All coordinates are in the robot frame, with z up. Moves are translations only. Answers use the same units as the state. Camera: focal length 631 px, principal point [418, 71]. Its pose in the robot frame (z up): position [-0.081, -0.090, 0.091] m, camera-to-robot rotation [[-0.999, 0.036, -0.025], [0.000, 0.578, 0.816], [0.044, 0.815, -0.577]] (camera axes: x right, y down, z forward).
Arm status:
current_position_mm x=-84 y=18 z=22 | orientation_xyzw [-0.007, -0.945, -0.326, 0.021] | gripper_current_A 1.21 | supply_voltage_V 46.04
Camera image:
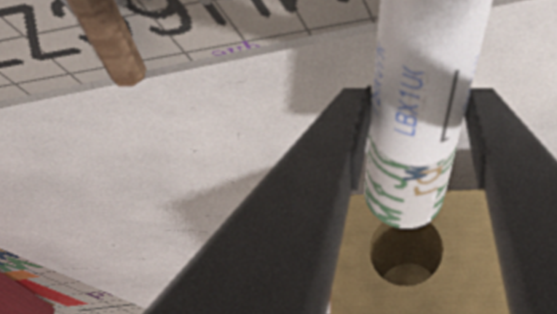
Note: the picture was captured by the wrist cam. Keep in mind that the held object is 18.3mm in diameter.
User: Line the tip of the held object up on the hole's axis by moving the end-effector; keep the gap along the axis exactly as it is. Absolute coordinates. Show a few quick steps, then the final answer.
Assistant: Now at x=-84 y=18 z=22
Move by x=0 y=0 z=3
x: -84 + 0 = -84
y: 18 + 0 = 18
z: 22 + 3 = 25
So: x=-84 y=18 z=25
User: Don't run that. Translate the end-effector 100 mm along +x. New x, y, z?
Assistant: x=16 y=18 z=22
